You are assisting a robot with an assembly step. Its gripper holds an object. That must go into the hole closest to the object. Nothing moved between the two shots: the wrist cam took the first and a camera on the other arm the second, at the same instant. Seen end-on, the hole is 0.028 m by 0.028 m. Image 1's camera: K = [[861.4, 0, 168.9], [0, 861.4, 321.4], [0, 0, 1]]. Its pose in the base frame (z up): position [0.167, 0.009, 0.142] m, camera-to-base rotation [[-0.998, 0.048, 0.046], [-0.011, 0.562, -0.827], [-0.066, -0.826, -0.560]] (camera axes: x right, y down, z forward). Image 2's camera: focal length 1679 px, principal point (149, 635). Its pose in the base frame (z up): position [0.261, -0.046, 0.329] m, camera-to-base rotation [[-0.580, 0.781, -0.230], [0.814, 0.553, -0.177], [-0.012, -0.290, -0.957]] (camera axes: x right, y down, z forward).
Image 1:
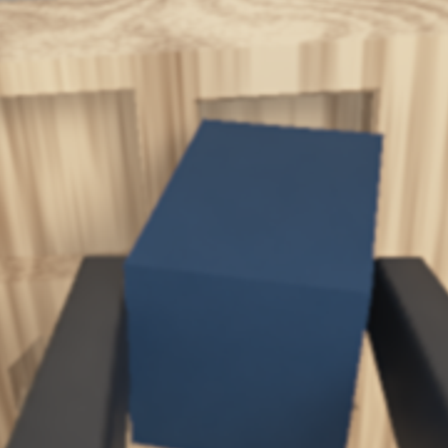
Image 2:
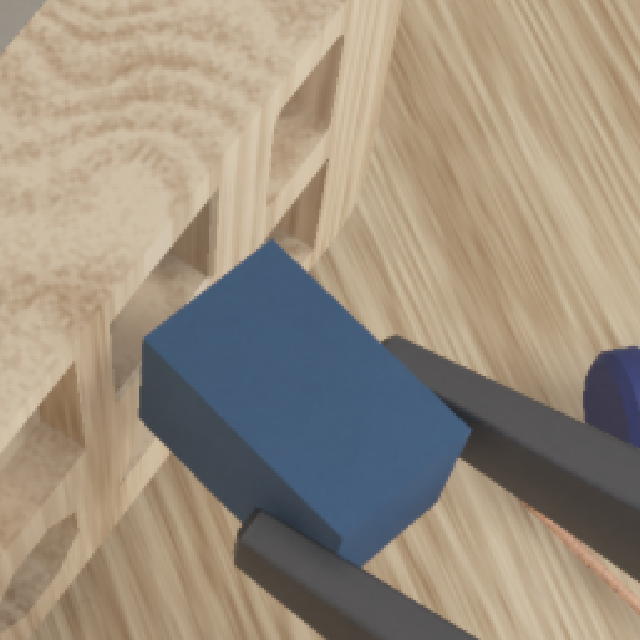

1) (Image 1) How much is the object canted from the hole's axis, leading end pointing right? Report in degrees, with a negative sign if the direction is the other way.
12.4

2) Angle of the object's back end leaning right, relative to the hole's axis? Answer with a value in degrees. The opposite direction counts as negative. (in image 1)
-12.4

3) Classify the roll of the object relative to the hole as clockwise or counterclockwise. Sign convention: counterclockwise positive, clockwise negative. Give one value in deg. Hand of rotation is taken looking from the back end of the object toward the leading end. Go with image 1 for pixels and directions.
-3.6

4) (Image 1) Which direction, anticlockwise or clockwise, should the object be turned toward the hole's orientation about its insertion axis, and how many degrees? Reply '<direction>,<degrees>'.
anticlockwise,3.6

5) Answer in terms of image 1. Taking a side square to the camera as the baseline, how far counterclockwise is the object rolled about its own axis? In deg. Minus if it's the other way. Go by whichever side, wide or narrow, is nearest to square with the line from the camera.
9.7

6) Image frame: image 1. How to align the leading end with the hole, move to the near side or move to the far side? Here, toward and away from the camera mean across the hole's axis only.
near side

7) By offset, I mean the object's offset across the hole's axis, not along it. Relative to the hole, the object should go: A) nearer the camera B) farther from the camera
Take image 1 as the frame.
A
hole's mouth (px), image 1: (284, 179)
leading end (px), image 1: (285, 207)
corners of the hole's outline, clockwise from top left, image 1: (197, 104), (374, 93), (363, 248), (204, 256)
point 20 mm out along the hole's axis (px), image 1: (297, 237)
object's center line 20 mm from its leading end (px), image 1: (267, 270)
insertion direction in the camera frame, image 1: [0.01, -0.56, 0.83]
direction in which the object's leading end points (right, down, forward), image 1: [0.23, -0.56, 0.80]
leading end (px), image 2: (202, 331)
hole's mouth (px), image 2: (165, 299)
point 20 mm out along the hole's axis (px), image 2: (265, 363)
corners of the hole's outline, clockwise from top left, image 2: (215, 192), (211, 279), (118, 399), (112, 322)
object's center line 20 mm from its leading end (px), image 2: (285, 413)
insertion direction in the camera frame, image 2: [-0.81, -0.55, 0.18]
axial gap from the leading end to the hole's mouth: 8 mm
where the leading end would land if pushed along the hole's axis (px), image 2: (162, 305)
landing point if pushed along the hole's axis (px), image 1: (280, 185)
